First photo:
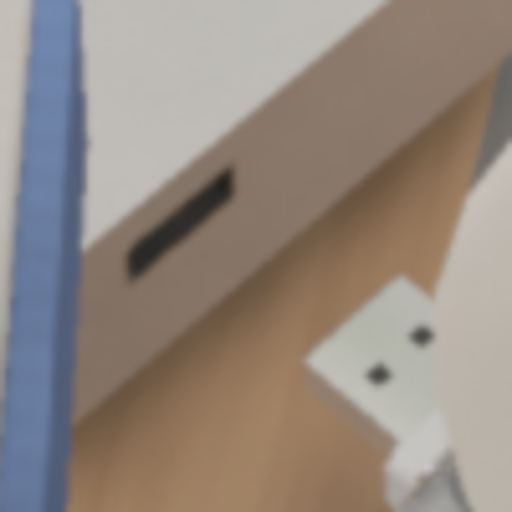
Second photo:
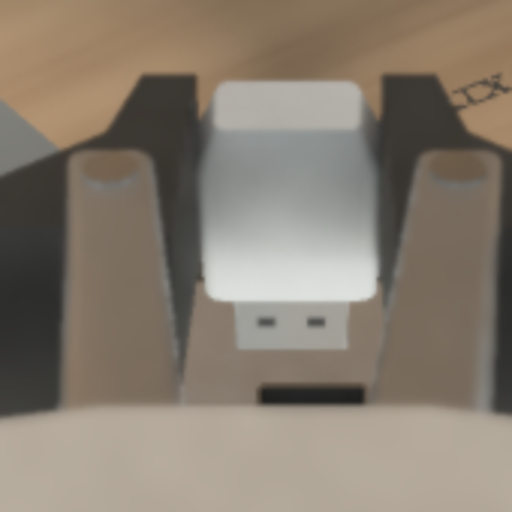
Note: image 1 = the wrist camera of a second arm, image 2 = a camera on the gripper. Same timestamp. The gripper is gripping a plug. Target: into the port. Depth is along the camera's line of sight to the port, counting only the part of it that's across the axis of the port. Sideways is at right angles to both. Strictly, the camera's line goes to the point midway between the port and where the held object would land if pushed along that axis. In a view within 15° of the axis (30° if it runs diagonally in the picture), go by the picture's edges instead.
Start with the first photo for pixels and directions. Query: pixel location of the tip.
(351, 329)

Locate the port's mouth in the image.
(180, 223)

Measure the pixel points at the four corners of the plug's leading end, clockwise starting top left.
(302, 358), (400, 272), (400, 301), (302, 387)

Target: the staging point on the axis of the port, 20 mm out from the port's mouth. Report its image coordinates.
(344, 360)

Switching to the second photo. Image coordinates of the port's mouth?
(312, 407)

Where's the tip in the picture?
(292, 331)

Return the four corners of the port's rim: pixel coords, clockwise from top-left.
(260, 386), (364, 386), (365, 428), (259, 428)

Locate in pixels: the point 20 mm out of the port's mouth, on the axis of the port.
(312, 317)

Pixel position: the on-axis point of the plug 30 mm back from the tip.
(288, 163)

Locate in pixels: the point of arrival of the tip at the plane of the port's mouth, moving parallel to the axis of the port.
(294, 415)

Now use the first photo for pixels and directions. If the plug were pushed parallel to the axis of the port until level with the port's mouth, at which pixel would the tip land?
(198, 202)
